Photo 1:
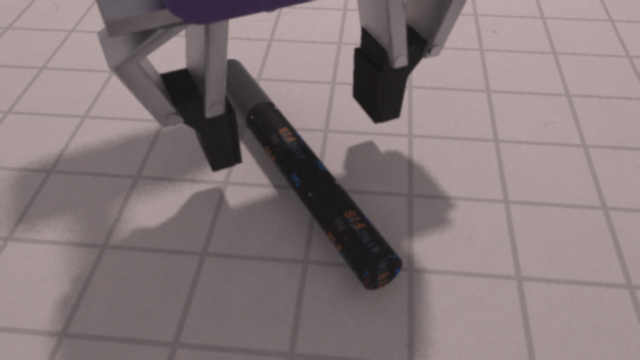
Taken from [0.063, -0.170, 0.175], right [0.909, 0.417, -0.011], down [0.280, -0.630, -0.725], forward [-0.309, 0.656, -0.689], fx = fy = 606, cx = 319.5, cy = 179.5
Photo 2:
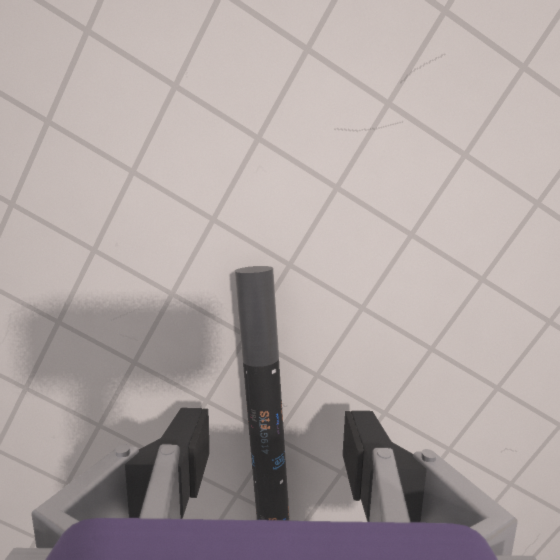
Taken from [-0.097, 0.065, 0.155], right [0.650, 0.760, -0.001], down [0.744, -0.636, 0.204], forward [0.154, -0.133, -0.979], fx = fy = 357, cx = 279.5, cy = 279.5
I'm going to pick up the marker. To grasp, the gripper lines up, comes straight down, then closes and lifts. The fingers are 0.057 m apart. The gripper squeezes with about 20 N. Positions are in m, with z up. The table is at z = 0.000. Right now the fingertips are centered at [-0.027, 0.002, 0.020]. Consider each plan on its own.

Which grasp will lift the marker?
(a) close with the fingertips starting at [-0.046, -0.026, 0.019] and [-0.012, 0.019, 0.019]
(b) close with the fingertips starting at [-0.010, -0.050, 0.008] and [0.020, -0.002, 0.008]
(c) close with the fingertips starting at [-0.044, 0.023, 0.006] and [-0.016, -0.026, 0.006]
(b)

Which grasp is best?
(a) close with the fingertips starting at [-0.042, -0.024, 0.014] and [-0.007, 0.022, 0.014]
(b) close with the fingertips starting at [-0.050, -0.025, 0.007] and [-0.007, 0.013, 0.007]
(b)

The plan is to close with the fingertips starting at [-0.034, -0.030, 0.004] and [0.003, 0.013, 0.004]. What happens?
It's held firmly, and lifts cleanly.

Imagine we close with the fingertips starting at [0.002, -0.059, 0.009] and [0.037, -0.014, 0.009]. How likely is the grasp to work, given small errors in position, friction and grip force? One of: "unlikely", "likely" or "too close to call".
too close to call

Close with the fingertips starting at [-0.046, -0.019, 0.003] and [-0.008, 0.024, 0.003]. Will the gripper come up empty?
No

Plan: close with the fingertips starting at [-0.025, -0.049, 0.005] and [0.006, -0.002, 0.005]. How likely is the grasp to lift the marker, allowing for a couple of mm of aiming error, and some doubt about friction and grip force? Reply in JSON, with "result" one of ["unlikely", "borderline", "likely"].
{"result": "likely"}
